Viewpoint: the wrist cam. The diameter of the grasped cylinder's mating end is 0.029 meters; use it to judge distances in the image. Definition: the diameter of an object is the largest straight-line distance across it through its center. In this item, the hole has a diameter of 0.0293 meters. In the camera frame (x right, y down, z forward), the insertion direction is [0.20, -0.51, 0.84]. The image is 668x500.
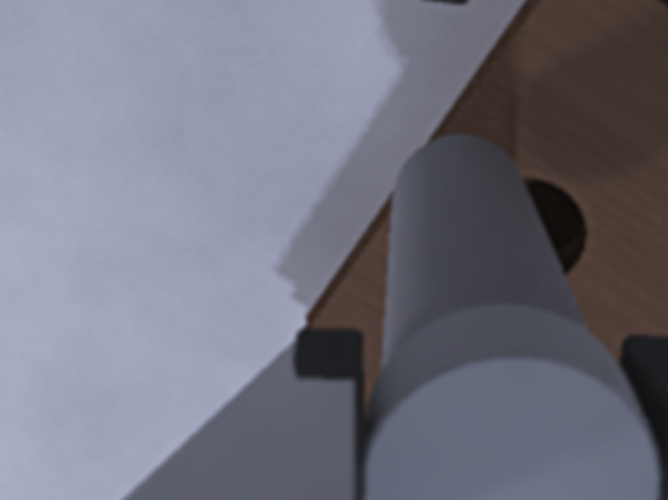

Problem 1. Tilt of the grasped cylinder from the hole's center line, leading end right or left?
Left
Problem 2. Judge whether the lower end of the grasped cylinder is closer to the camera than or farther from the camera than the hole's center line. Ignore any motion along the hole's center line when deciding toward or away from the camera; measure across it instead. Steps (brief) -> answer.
Leading end at (457,198), hole at (524,236)
Gap along the axis ≈ 14.3 mm
Pushed straight in, it lands at (464,174)
Its miss has a component of 48.8 px closer to the camera
Scale that way ≈ 3.94 px/mm
Offset = 48.8 / 3.94 = 12.4 mm
=> Closer
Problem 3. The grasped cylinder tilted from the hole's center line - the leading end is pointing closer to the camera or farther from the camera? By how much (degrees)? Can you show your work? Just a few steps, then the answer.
If it were straight, the grasped cylinder would be seen about 23° from end-on
It's seen about 14° from end-on
Its tail end leans 23 - 14 = 9° closer to the camera, so its leading end points farther from the camera
=> Farther, 9°
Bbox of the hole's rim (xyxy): [463, 178, 587, 290]
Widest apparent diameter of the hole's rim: 124 px
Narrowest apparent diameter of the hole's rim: 112 px
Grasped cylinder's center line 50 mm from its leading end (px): (469,266)
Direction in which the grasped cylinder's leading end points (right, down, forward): [0.05, -0.38, 0.92]
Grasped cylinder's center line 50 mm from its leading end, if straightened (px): (426,303)
